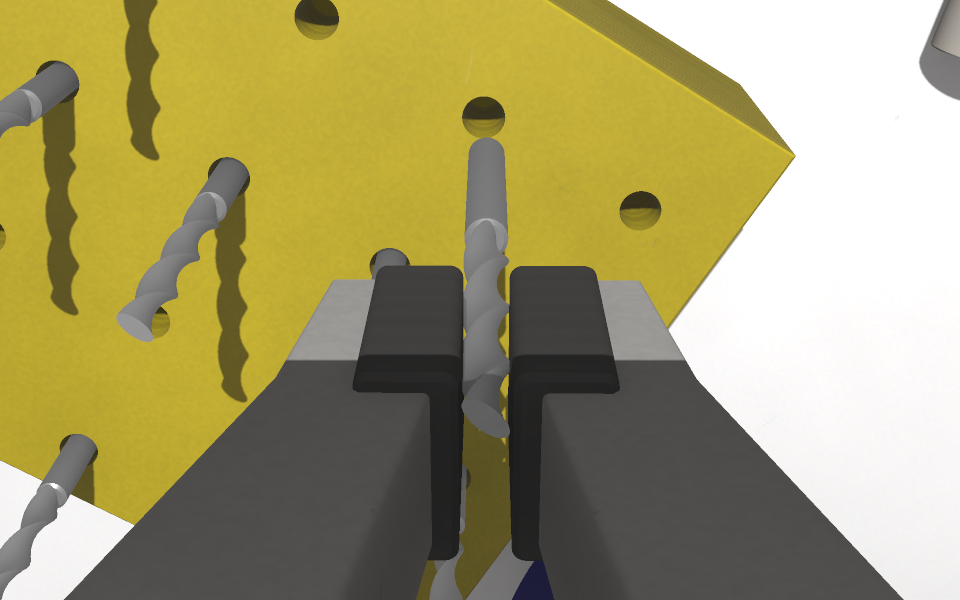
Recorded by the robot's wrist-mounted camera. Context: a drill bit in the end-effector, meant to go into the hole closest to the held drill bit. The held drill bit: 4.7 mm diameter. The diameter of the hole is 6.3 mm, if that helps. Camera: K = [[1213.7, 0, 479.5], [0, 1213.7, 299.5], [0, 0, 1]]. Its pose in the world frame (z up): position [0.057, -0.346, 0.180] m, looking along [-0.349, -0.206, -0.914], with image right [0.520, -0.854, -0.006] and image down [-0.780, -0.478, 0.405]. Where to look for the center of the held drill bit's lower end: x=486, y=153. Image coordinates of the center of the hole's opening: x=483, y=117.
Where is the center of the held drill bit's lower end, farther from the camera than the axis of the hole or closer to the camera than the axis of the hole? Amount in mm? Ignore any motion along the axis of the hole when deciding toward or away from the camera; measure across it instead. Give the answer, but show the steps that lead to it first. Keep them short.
Leading end at x=486, y=153, hole at x=483, y=117
Gap along the axis ≈ 19.8 mm
Pushed straight in, it lands at x=486, y=113
Its miss has a component of 3.9 px closer to the camera
Scale that way ≈ 6.73 px/mm
Offset = 3.9 / 6.73 = 0.6 mm
=> closer, 0.6 mm
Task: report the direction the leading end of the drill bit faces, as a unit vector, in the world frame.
[0.00, 0.00, -1.00]
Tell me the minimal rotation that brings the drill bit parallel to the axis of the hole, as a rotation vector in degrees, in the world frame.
[0, 0, 0]
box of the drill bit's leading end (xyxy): [472, 139, 500, 167]
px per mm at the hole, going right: 6.9
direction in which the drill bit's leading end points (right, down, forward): [0.01, -0.40, 0.91]
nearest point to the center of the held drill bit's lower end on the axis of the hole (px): x=483, y=158
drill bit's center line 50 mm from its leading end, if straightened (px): x=485, y=313
